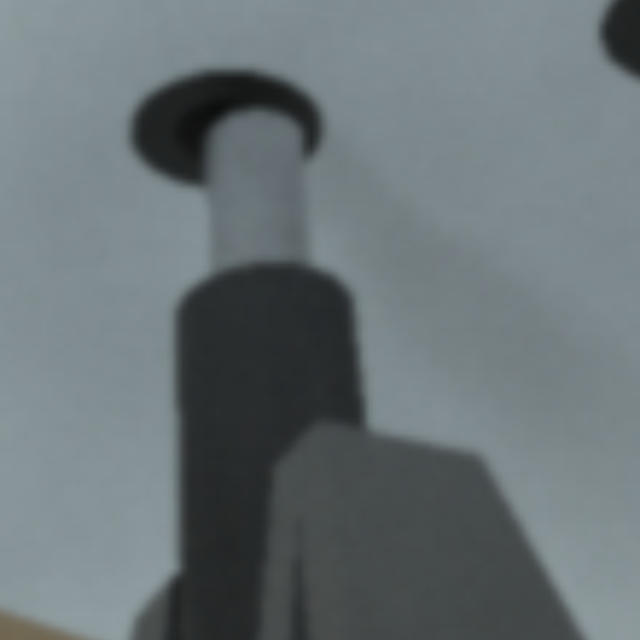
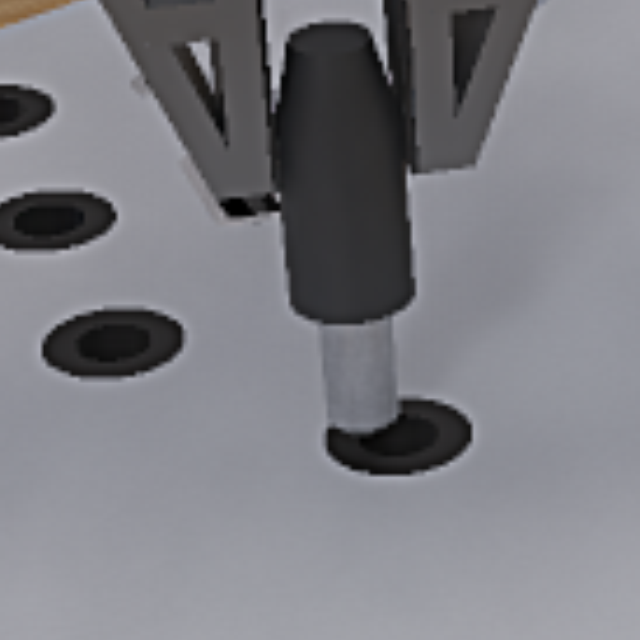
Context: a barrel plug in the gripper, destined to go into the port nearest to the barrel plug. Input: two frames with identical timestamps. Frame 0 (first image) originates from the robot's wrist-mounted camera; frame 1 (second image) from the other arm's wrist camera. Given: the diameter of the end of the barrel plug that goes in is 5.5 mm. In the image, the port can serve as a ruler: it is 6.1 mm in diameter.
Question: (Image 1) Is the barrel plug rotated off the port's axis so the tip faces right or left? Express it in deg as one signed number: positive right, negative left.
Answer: -1.9

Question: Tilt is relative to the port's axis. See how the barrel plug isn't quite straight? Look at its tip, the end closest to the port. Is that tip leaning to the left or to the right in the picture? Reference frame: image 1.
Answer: Left

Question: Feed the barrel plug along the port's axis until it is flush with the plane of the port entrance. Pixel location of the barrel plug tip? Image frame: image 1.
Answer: [253, 108]

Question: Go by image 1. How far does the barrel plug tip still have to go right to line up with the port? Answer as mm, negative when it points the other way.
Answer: -1.5

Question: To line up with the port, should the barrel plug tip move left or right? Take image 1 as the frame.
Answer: Left

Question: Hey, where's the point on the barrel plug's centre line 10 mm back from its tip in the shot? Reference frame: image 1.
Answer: [263, 295]

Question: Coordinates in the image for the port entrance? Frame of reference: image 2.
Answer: [398, 436]

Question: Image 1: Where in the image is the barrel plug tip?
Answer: [253, 129]

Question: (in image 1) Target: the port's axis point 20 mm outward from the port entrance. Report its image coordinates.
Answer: [230, 489]

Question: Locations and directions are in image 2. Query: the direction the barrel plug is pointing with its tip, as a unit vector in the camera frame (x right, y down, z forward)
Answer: [0.00, 0.90, 0.44]

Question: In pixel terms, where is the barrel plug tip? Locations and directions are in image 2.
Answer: [364, 422]

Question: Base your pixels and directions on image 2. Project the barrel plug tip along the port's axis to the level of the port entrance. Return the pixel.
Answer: [365, 437]

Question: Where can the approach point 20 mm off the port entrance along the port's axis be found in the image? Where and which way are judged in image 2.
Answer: [385, 205]

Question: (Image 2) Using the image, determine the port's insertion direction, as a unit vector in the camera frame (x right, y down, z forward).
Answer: [-0.03, 0.89, 0.46]

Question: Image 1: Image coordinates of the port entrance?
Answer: [226, 130]

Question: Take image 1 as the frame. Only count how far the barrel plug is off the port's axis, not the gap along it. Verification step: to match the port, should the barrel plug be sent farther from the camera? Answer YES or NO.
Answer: YES
